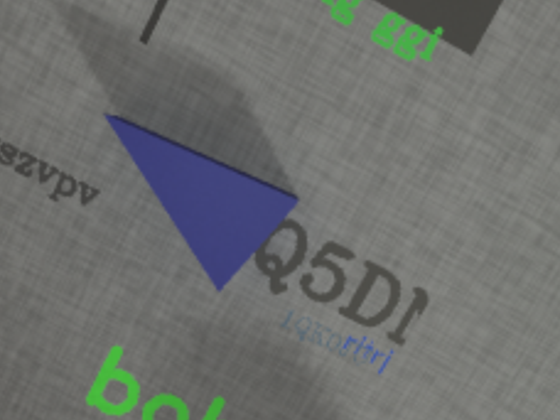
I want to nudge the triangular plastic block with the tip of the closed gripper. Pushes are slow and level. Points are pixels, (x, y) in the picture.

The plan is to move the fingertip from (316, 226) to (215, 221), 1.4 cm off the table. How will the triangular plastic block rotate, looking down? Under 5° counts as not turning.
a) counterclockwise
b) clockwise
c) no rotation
b
